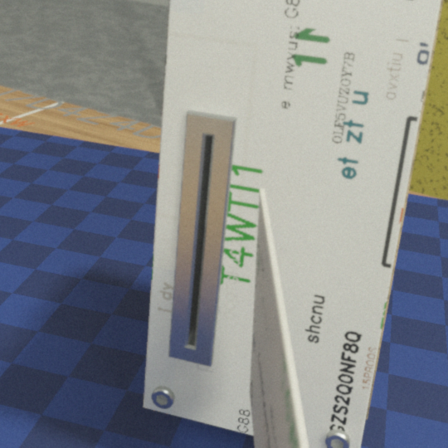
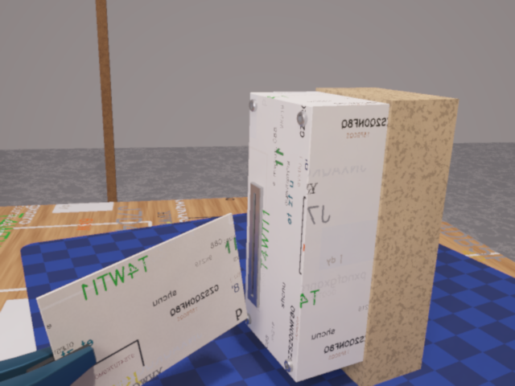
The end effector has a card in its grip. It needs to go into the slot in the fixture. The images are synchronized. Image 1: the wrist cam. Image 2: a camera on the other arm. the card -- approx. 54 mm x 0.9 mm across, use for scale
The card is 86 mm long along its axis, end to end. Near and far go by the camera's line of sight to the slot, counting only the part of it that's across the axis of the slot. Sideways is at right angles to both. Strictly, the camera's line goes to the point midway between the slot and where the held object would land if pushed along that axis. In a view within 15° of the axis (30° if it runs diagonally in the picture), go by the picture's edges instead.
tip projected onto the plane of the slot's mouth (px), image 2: [268, 261]
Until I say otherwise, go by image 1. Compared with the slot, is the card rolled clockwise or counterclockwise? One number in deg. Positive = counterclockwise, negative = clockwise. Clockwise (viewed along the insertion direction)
3
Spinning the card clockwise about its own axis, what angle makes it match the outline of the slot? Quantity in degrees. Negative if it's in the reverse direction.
3
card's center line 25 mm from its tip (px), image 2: [196, 290]
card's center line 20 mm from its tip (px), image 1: [264, 364]
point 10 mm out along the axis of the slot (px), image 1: [186, 265]
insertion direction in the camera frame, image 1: [0.29, -0.31, 0.91]
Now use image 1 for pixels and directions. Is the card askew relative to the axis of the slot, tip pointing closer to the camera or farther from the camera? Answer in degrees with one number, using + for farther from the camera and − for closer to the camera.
-2
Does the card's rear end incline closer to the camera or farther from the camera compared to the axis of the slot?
farther
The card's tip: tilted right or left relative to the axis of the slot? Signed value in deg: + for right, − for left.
-19
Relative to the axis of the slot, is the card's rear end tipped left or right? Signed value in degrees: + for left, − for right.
-19
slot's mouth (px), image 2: [253, 246]
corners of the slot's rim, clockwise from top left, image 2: [253, 195], [255, 196], [252, 294], [251, 293]
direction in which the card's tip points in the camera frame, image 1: [0.00, -0.47, 0.88]
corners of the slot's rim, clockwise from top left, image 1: [204, 138], [211, 139], [193, 344], [187, 343]
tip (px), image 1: [256, 297]
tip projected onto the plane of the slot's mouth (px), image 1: [269, 266]
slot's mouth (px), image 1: [199, 246]
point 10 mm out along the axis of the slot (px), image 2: [235, 249]
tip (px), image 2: [239, 267]
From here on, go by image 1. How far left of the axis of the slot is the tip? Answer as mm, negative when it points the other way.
-16.5
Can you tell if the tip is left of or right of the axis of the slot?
right
